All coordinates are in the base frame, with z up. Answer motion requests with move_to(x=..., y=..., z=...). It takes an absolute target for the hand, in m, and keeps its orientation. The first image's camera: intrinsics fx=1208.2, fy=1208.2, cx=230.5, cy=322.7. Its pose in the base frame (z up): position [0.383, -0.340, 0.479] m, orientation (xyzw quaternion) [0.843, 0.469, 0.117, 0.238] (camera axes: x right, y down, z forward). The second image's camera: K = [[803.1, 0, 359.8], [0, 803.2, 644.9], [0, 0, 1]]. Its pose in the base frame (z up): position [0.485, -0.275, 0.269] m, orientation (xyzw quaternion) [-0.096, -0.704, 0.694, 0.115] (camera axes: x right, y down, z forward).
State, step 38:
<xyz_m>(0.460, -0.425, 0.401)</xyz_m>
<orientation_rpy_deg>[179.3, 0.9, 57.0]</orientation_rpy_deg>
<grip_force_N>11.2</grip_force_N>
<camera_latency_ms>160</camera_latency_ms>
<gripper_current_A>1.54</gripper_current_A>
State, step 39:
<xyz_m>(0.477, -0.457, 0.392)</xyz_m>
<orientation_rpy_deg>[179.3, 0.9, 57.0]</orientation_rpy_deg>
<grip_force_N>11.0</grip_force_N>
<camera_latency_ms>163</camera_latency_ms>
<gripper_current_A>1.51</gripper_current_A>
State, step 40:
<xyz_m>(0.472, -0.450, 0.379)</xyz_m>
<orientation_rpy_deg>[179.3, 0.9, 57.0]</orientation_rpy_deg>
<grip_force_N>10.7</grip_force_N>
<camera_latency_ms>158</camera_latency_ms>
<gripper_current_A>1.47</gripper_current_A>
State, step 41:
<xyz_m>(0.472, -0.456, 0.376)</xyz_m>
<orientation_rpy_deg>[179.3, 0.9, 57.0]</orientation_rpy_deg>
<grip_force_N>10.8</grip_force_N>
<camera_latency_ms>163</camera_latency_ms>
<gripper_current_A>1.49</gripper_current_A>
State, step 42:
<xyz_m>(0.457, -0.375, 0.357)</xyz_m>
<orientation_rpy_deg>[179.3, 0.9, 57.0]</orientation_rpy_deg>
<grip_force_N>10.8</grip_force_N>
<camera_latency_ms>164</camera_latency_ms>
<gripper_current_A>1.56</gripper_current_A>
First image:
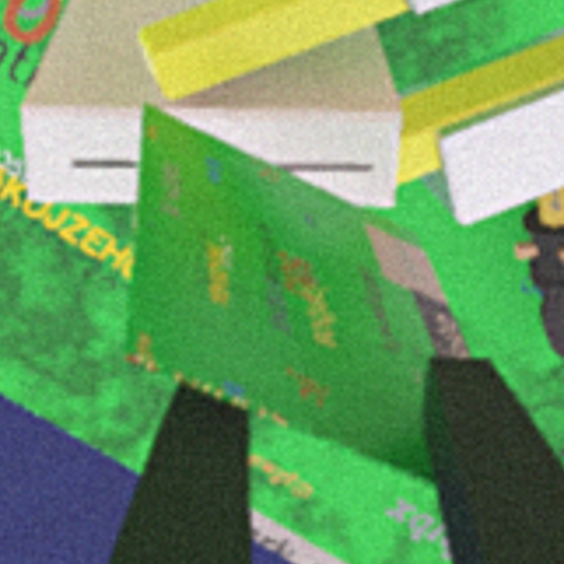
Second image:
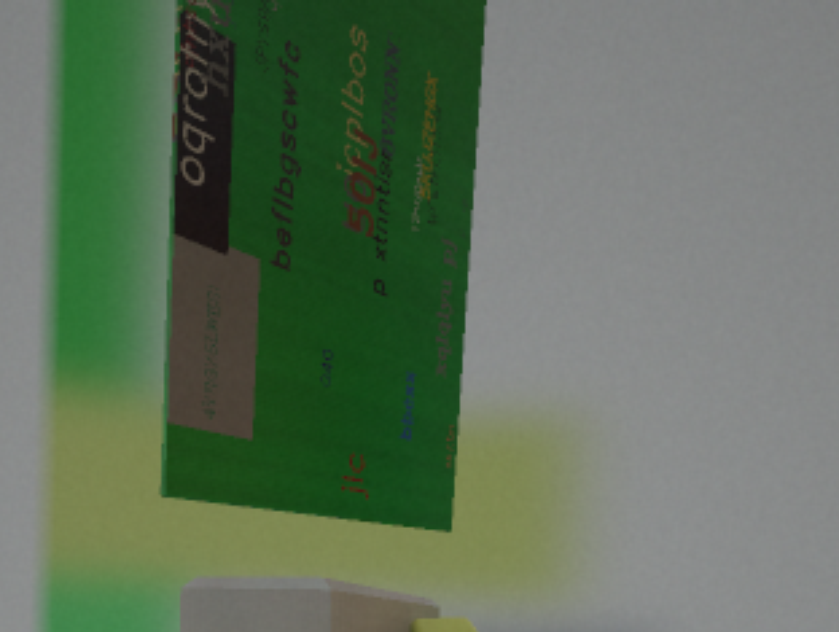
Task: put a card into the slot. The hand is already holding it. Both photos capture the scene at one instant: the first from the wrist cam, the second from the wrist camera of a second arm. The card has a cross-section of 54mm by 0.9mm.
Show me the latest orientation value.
[179.3, 0.9, 57.0]
